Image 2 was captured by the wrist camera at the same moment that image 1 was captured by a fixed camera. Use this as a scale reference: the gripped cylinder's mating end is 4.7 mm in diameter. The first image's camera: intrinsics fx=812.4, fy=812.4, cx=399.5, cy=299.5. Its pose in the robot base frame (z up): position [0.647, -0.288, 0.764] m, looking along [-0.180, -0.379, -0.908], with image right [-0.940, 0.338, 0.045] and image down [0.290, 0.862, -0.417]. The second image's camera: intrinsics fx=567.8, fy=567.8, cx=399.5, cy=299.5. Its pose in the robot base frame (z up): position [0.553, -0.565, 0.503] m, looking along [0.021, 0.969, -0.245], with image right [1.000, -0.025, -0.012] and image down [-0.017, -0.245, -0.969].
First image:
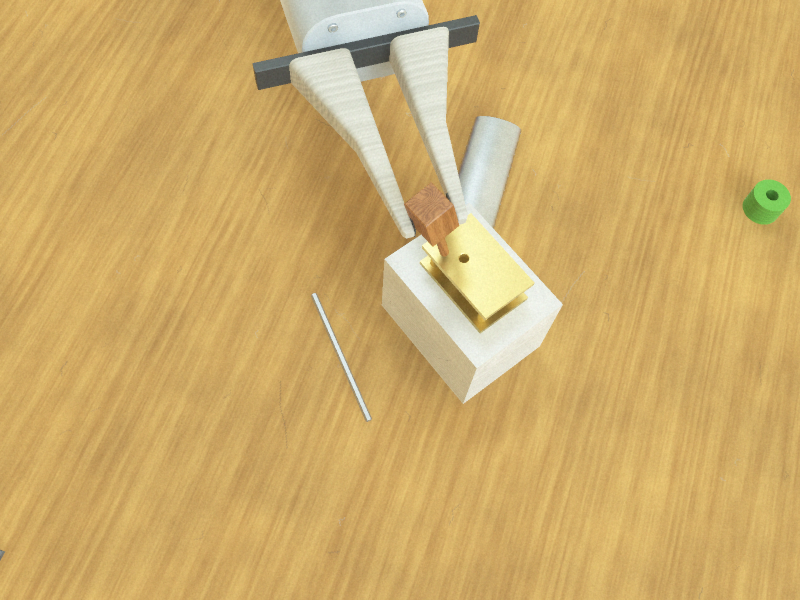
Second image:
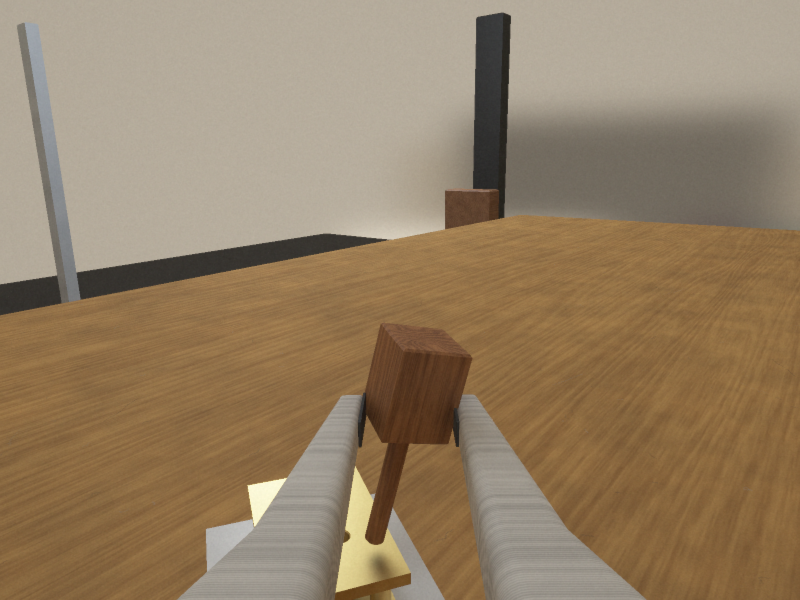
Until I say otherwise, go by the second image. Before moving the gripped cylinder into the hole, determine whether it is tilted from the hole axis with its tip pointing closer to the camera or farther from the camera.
farther
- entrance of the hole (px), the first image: (463,258)

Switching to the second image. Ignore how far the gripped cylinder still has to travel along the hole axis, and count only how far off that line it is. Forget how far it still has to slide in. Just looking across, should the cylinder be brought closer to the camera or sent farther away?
farther away

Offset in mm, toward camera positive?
5.4 mm
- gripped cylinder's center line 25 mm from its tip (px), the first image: (437,230)
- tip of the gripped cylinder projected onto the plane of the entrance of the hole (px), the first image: (444,254)
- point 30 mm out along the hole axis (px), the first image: (471,227)
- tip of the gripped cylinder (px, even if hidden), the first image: (444,252)

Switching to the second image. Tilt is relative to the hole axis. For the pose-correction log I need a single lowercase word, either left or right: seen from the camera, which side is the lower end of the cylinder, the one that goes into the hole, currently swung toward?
left
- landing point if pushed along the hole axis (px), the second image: (374,548)
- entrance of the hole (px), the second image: (339,536)
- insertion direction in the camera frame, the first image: [-0.04, 0.42, 0.91]
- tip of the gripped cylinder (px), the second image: (374,539)
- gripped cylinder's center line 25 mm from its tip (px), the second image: (397,446)
